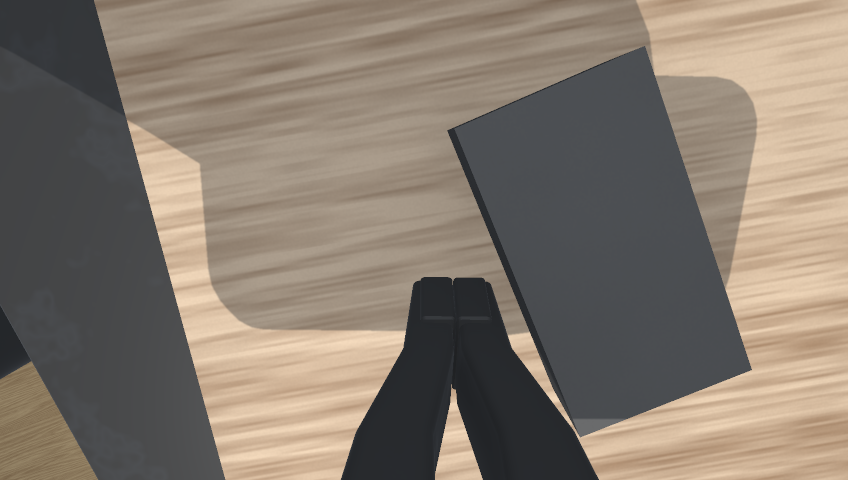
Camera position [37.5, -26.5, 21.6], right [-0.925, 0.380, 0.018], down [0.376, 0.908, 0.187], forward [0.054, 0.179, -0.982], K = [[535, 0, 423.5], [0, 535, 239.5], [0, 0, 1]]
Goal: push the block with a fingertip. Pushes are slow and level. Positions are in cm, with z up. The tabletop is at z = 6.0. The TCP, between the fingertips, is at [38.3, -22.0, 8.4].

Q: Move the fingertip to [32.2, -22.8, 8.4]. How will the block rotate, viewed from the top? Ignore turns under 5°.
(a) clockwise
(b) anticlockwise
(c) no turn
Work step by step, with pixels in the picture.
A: The push goes from [450, 313] to [665, 193].
In the picture, it goes mostly right.
The center of mass is at [591, 244]. Projected to the push's height, it's at [604, 251].
The push's line passes above the center of mass.
Pushing right, above the center of mass, turns it clockwise.
Answer: a
